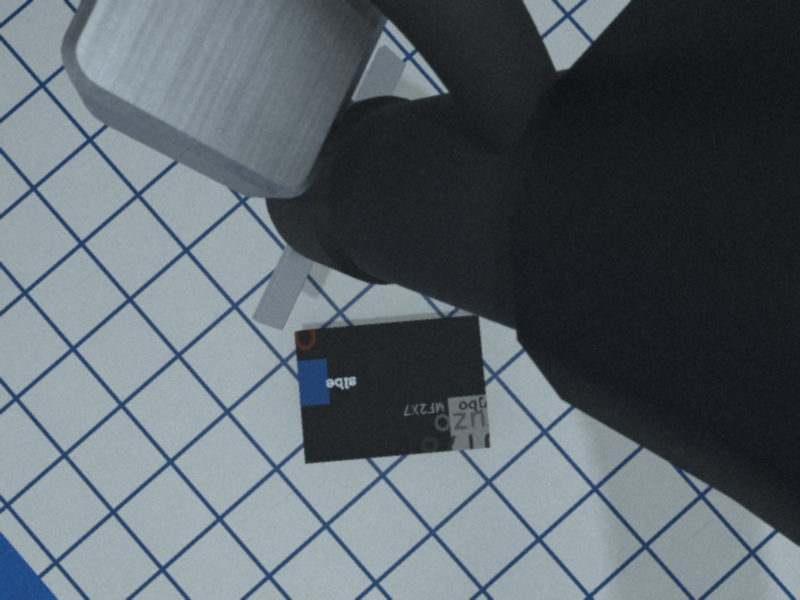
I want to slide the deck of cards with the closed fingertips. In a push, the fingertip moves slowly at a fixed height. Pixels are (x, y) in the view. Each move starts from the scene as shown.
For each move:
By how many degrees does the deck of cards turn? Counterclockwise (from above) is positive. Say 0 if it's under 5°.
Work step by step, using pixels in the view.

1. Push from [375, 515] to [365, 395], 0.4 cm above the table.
Center of mass: [392, 386]
Looking along the push, its line passes 1.5 cm left of the center of mass.
Pushing on the left turns it clockwise.
Answer: -22

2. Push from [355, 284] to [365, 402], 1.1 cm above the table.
Center of mass: [392, 386]
Looking along the push, its line passes 1.5 cm right of the center of mass.
Pushing on the right turns it counterclockwise.
Answer: 33

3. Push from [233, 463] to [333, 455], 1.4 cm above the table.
Center of mass: [392, 386]
Looking along the push, its line passes 3.2 cm right of the center of mass.
Pushing on the right turns it counterclockwise.
Answer: 13
